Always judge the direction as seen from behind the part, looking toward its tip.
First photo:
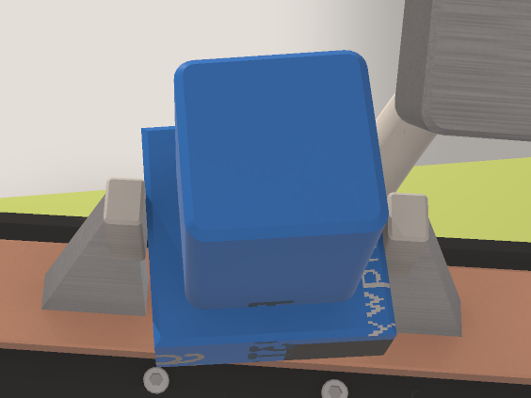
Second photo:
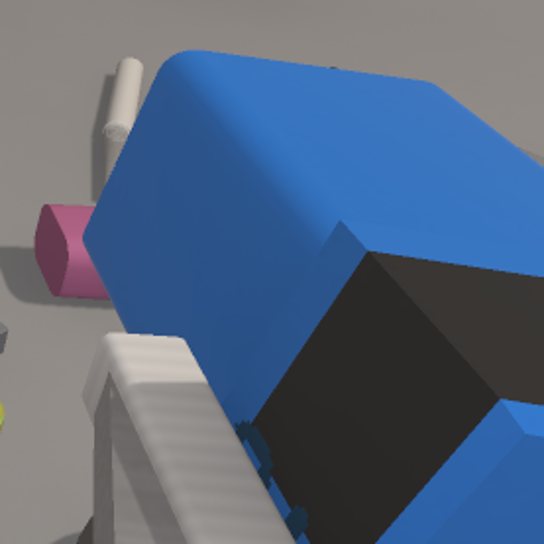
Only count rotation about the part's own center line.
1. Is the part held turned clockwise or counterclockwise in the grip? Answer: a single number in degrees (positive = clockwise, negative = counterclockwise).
7
